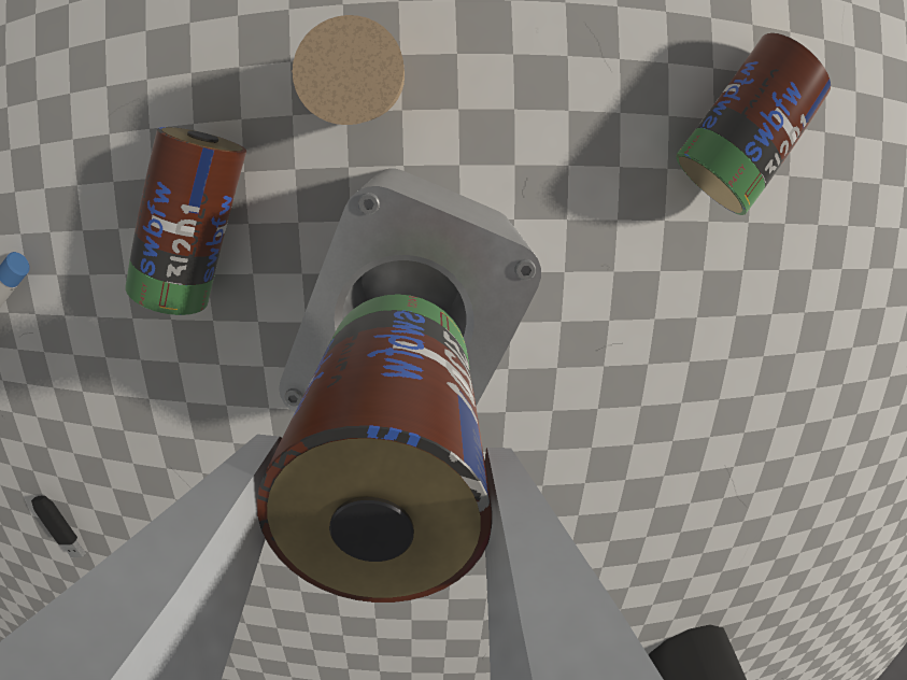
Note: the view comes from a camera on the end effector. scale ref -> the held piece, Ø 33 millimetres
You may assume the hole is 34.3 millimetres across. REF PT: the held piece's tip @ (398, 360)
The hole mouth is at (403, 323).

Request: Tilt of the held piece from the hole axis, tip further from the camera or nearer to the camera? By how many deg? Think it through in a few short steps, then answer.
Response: If it were straight, the held piece would be seen about 25° from end-on
It's seen about 23° from end-on
Its tail end leans 25 - 23 = 2° nearer to the camera, so its tip points further from the camera
Answer: 2° further

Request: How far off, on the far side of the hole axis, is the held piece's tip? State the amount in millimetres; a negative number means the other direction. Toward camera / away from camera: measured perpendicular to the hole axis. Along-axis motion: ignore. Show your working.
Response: Tip at (398, 360), hole at (403, 323)
Gap along the axis ≈ 19.4 mm
Pushed straight in, it lands at (403, 330)
Its miss has a component of 6.8 px further from the camera
Scale that way ≈ 3.41 px/mm
Offset = 6.8 / 3.41 = 2.0 mm
Answer: 2.0
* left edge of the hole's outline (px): (341, 313)
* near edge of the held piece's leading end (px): (408, 294)
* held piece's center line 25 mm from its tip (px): (390, 408)
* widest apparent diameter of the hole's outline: 125 px
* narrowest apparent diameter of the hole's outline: 116 px
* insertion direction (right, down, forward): [0.09, -0.26, 0.96]
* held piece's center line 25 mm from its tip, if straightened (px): (389, 413)
